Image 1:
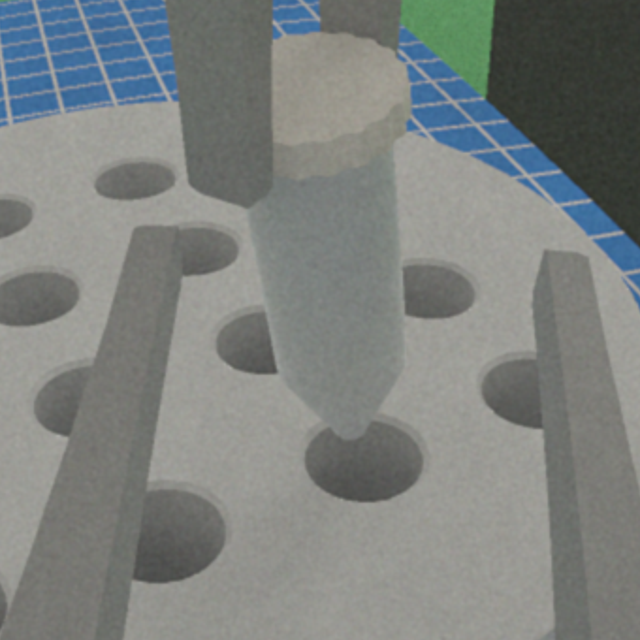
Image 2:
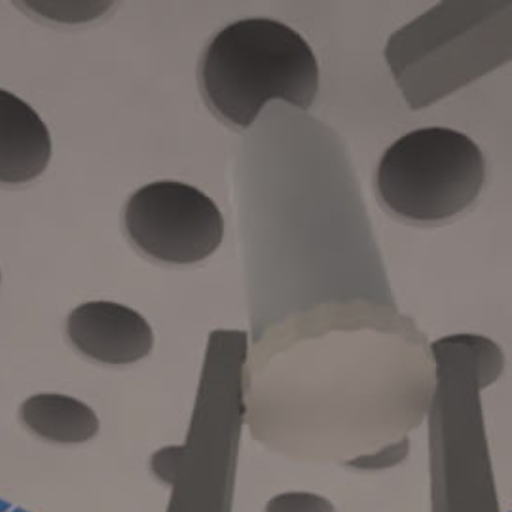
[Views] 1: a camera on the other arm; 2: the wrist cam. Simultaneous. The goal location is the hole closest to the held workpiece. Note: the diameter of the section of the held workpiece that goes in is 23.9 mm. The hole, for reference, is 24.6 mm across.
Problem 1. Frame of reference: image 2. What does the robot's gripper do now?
Tilt the held workpiece's back end 11 deg to the left, pivoting on its tip. Move the held workpiece 4 mm to the left and 1 mm toward the viewer. Then slide it straight in.
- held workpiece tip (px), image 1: (350, 427)
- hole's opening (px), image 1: (364, 454)
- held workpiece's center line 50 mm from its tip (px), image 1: (326, 237)
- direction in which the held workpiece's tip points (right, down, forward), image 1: [0.12, 0.65, 0.75]
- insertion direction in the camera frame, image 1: [0.01, 0.77, 0.64]
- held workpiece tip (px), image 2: (275, 111)
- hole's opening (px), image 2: (260, 80)
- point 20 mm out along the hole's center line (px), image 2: (251, 132)
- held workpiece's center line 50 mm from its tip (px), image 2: (311, 271)
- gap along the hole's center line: 10 mm
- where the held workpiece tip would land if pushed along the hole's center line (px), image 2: (279, 86)
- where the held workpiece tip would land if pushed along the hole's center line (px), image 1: (349, 464)
